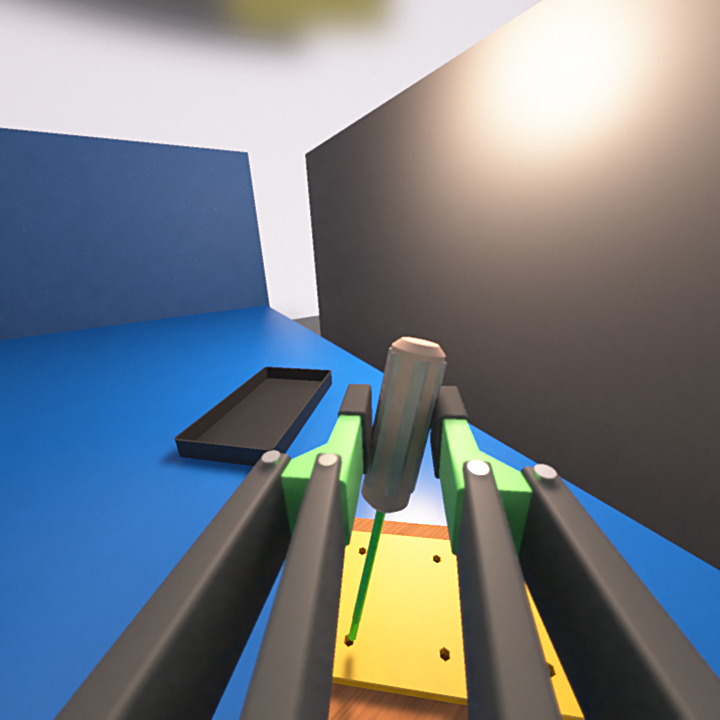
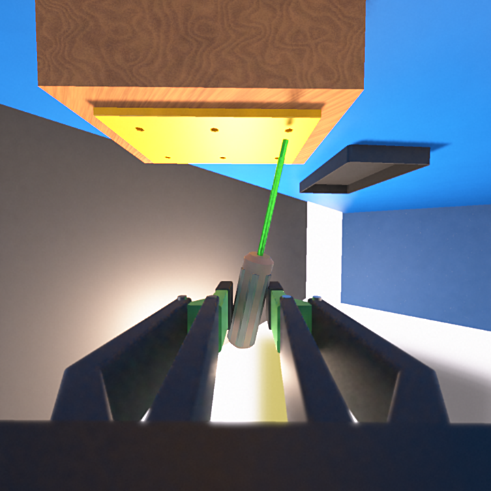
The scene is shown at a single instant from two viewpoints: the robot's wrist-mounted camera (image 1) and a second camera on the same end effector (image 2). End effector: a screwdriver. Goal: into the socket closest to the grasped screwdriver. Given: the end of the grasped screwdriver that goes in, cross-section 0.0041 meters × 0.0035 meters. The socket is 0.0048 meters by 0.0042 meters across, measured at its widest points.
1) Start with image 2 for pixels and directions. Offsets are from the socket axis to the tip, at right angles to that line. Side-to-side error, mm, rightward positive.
-1.7 mm
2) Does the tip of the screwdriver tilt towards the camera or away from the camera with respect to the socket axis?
towards
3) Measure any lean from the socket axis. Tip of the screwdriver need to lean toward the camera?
No
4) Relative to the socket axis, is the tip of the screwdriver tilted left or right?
right
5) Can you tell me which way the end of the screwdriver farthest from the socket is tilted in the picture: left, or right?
Left
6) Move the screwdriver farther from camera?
Yes
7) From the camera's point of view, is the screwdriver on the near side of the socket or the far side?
The near side.
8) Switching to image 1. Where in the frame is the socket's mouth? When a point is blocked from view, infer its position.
(348,640)
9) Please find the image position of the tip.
(352,636)
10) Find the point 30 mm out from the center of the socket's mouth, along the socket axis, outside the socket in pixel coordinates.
(345,598)
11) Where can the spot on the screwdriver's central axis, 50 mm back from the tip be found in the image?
(373,544)
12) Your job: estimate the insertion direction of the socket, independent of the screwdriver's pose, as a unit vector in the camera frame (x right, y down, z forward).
[0.03, 0.93, 0.36]
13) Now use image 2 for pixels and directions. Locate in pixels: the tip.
(285,139)
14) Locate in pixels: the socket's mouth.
(288,130)
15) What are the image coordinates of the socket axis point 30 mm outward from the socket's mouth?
(288,182)
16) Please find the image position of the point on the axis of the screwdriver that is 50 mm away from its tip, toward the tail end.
(266,224)
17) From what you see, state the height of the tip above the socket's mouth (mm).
5.7 mm
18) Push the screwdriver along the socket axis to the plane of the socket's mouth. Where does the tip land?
(285,129)
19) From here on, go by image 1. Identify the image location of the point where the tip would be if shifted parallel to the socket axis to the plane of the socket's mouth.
(352,644)
